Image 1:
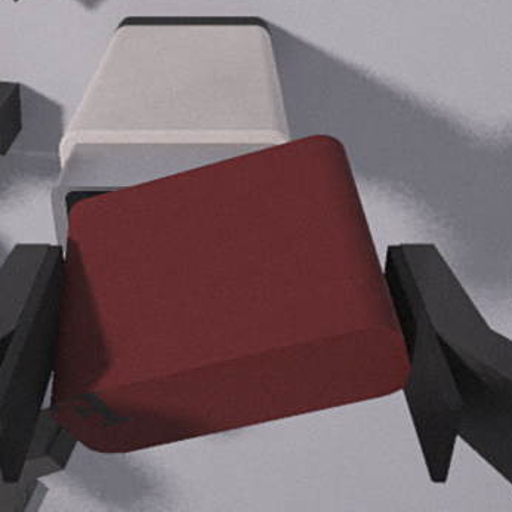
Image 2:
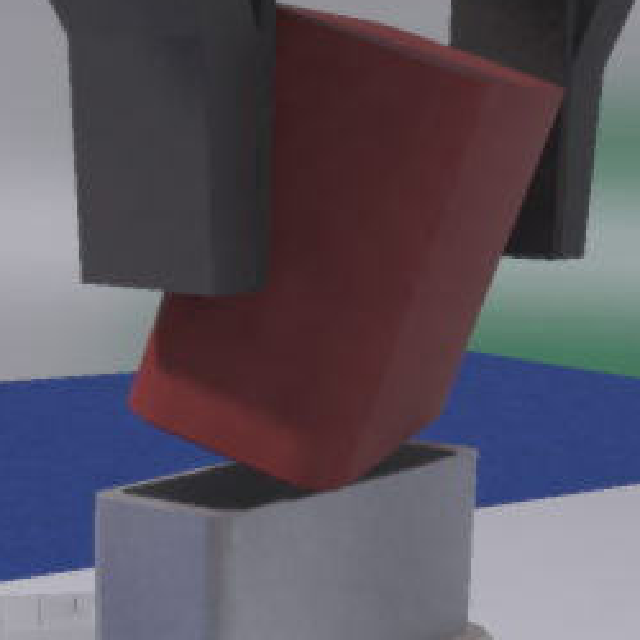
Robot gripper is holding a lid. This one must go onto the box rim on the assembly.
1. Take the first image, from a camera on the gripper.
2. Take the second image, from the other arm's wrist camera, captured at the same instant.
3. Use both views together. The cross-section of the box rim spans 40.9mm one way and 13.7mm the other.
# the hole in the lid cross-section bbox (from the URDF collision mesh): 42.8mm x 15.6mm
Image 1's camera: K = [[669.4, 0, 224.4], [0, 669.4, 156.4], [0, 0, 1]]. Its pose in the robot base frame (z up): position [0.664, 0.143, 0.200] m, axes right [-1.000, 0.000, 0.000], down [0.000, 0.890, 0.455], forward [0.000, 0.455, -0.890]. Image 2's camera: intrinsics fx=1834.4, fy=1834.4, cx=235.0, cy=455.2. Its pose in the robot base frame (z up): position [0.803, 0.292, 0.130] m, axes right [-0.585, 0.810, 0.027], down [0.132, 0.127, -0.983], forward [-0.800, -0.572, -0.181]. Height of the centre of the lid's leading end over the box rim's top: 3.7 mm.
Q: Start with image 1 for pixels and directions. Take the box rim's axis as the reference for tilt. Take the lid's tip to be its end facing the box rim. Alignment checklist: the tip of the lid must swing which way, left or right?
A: right
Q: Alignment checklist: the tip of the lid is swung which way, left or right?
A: left
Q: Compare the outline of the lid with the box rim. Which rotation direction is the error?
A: Counterclockwise
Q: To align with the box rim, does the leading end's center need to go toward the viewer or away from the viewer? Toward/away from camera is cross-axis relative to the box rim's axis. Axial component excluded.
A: away
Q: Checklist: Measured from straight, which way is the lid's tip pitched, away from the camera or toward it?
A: The tip is pitched 17° toward the camera.
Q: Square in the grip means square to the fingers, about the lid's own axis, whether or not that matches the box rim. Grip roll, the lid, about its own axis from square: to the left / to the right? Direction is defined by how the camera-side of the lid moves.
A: left
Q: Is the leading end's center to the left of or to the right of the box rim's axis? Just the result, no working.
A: right
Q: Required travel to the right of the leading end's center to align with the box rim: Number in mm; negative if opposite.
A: -7
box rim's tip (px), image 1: (170,220)
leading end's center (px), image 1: (213,204)
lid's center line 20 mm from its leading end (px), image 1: (223,307)
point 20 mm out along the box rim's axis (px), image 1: (160,292)
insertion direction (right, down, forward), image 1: [0.00, -0.46, 0.89]
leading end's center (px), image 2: (299,410)
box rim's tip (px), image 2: (300,470)
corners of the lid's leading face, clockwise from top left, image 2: (109,408), (277,341), (448,411), (328,502)
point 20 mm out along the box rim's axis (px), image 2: (308,236)
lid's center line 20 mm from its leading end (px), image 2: (374,201)
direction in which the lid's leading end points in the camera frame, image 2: [-0.32, 0.91, 0.27]
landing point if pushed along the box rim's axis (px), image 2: (297,450)
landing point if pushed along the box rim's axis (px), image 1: (213,193)
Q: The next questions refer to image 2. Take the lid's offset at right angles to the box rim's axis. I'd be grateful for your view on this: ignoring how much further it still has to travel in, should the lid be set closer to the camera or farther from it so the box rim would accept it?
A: closer
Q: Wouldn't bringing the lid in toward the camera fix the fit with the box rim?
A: Yes
